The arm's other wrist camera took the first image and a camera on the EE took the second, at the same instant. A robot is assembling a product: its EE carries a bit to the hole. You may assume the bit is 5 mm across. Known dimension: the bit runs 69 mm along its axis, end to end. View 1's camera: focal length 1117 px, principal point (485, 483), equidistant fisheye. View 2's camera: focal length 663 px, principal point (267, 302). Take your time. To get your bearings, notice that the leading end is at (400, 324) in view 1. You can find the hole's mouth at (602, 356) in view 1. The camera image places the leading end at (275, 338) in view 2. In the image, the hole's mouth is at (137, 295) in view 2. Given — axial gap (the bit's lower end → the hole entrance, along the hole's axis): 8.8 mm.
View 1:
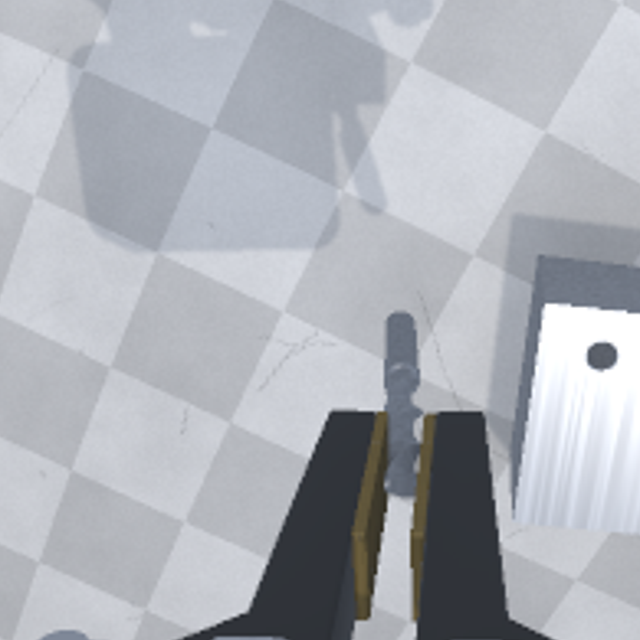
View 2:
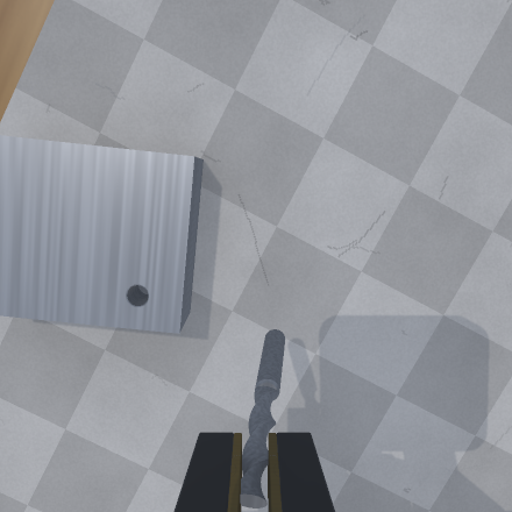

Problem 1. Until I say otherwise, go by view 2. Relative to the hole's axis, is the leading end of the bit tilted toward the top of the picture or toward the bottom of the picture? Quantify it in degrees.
up, 6°

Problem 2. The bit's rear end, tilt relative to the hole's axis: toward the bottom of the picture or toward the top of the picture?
down

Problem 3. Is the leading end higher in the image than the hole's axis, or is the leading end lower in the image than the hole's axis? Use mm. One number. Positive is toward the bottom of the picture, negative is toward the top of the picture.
9

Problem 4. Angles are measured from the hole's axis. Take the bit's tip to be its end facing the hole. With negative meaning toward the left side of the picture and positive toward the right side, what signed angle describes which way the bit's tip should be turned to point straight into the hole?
-5°
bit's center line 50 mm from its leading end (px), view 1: (404, 427)
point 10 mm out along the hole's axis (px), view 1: (607, 379)
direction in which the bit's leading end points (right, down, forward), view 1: [-0.08, -0.39, 0.92]
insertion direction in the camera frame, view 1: [0.00, -0.49, 0.87]
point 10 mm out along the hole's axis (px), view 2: (130, 303)
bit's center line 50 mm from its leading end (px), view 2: (260, 437)
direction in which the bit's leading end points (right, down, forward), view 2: [0.06, -0.29, 0.95]
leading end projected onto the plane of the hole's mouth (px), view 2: (274, 330)
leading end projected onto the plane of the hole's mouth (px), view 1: (403, 306)
